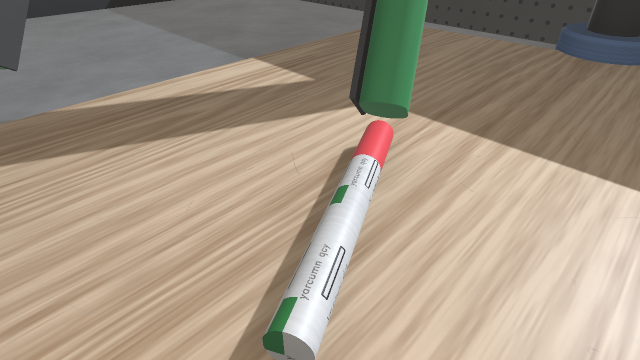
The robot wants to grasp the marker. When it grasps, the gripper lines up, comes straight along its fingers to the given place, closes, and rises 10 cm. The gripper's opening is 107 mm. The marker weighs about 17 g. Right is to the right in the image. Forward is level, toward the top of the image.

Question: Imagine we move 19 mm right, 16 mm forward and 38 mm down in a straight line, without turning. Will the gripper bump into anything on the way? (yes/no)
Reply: no
